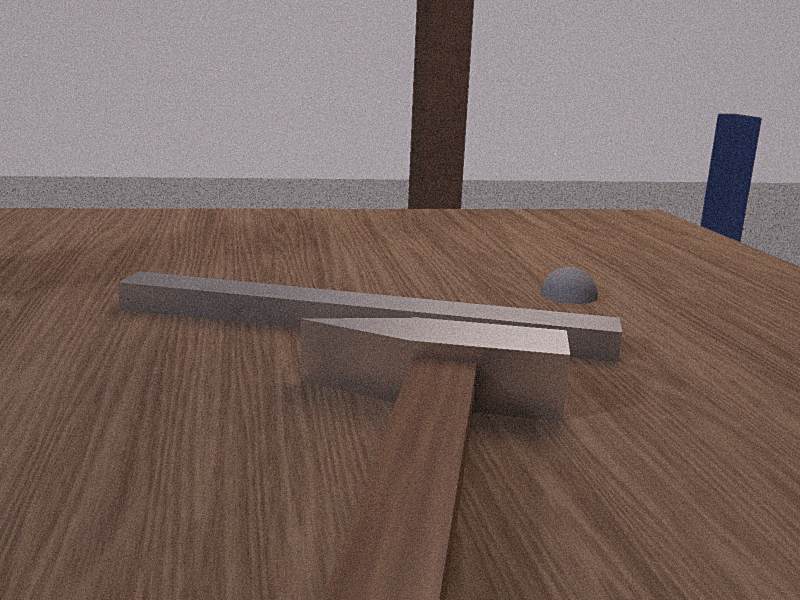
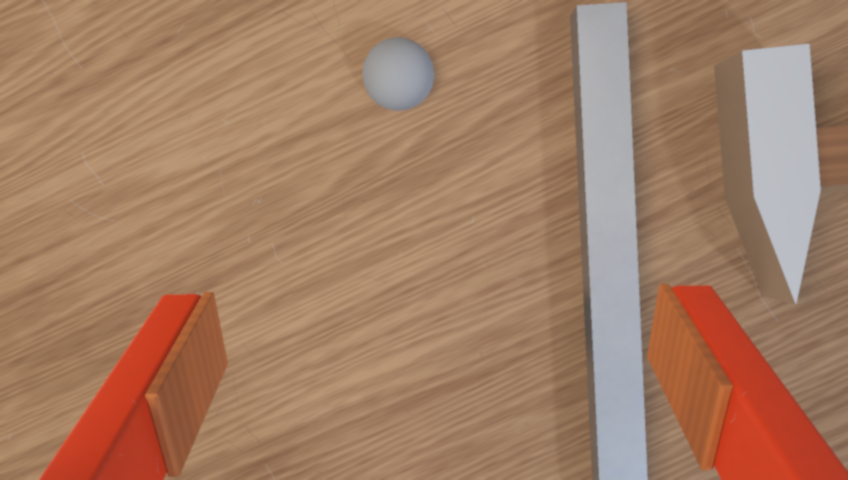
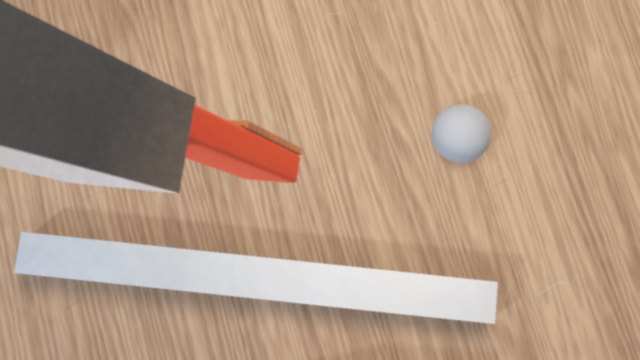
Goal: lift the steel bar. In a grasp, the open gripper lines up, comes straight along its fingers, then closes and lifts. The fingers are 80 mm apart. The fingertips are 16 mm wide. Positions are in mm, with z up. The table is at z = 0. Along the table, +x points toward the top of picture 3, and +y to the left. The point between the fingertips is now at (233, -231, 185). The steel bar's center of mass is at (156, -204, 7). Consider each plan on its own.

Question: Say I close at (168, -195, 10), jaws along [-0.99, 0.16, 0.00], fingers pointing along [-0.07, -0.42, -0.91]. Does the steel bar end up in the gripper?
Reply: Yes

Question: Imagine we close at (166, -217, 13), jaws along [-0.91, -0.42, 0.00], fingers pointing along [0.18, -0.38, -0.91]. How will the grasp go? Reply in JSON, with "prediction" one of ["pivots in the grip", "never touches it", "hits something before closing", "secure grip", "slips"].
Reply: {"prediction": "slips"}

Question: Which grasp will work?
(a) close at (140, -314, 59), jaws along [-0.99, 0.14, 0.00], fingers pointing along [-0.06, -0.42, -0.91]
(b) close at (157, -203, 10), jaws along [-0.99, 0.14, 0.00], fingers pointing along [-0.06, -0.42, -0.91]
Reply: (b)
